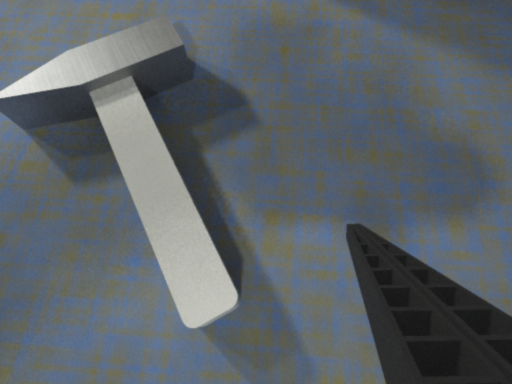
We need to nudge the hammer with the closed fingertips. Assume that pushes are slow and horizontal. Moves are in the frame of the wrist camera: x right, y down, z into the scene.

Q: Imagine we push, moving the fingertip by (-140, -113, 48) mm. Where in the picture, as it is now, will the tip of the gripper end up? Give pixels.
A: (116, 49)

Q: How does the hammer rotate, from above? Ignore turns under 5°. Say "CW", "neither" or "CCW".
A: CCW

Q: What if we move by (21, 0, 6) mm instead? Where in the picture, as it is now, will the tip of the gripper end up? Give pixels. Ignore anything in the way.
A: (389, 230)

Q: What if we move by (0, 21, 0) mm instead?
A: (353, 273)

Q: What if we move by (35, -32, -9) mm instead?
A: (434, 165)

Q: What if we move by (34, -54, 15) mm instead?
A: (407, 128)
